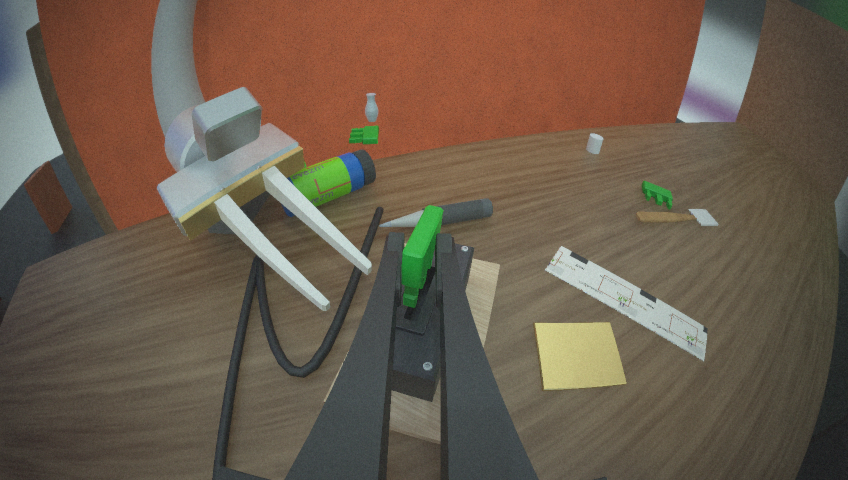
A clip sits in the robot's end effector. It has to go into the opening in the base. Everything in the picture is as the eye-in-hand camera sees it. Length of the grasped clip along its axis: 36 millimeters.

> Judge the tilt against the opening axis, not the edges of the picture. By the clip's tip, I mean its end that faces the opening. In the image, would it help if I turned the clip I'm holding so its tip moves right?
Yes
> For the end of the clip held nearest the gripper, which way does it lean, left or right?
right
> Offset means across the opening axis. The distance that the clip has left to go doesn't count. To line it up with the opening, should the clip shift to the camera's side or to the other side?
the camera's side
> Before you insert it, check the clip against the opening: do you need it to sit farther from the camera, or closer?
Closer
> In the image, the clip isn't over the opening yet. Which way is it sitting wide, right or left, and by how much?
Left, 1.7 mm
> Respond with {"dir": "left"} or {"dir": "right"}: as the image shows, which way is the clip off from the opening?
{"dir": "left"}
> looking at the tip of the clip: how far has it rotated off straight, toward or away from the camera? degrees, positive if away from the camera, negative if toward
-5°
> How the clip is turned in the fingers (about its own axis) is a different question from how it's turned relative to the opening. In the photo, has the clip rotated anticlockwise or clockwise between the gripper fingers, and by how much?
It has rotated 15° clockwise between the fingers.
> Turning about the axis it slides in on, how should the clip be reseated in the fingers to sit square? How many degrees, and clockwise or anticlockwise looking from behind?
15 degrees anticlockwise
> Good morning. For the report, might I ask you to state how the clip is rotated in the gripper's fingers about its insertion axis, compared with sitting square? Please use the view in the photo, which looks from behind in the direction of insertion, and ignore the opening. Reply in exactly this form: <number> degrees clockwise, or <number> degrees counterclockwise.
15 degrees clockwise
